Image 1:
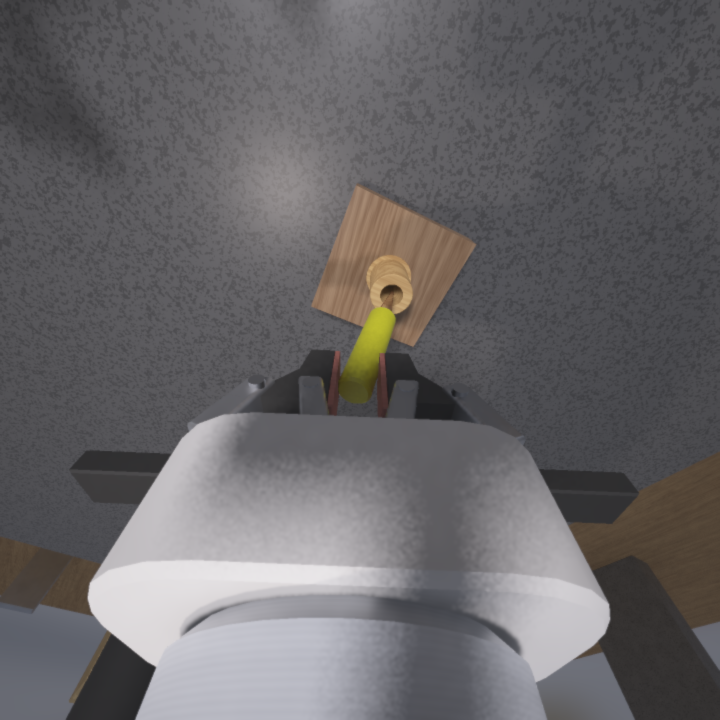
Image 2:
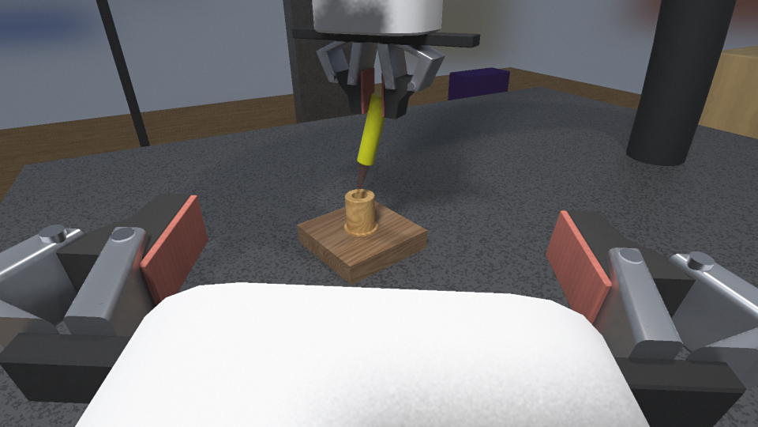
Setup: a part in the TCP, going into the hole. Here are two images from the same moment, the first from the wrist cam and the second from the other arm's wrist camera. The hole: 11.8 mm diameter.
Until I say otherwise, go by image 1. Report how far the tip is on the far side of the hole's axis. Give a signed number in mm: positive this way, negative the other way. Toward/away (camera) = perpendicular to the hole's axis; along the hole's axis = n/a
-2.2
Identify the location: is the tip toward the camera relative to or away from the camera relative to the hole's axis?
toward
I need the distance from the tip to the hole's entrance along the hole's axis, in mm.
2.3 mm
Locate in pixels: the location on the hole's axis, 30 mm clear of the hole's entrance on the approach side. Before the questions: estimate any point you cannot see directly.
[395, 321]
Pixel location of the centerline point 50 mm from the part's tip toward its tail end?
[369, 350]
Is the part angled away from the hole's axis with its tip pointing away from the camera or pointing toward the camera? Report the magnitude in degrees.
toward, 2 deg
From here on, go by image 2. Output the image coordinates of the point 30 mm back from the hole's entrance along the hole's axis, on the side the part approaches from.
[358, 156]
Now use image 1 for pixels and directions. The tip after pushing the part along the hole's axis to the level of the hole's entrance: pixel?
[392, 291]
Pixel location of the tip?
[392, 292]
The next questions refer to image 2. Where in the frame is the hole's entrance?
[359, 195]
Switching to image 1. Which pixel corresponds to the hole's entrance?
[391, 295]
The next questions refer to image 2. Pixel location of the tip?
[357, 193]
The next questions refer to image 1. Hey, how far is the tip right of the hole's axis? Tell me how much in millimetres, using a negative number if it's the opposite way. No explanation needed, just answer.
0.7
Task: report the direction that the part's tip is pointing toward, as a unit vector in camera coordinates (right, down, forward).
[0.25, -0.60, 0.76]
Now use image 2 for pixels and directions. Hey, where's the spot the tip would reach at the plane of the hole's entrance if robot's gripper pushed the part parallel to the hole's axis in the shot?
[357, 196]
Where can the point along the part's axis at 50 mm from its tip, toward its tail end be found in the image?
[373, 129]
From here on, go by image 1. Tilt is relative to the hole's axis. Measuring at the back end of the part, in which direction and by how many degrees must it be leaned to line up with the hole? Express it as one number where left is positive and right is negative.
-14°
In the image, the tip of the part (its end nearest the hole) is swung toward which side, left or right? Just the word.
right
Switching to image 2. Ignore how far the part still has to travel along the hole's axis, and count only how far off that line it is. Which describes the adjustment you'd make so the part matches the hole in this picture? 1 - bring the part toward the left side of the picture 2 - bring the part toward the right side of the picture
2
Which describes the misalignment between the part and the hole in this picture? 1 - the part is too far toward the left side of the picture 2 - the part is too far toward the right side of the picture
1
